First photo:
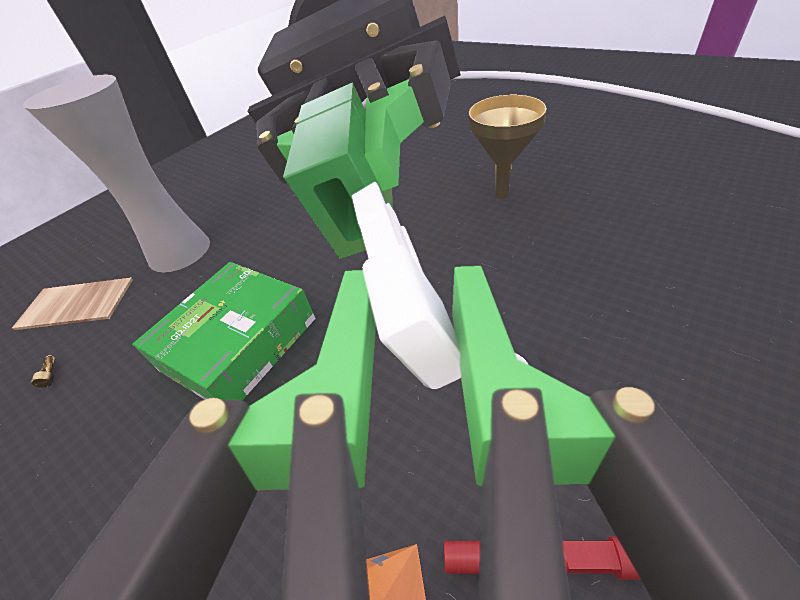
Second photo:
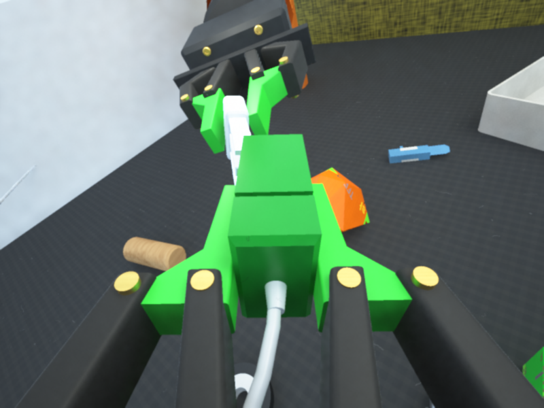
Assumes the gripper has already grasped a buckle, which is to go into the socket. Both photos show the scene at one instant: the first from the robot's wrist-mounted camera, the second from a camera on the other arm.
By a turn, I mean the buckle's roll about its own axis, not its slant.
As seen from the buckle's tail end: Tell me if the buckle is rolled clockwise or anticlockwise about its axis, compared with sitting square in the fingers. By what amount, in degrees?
24° anticlockwise
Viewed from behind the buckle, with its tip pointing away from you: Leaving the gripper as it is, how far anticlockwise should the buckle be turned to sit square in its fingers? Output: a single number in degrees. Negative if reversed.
-24
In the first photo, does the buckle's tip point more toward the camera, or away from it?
away
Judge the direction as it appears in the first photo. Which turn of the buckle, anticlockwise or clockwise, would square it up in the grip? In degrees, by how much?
24° clockwise
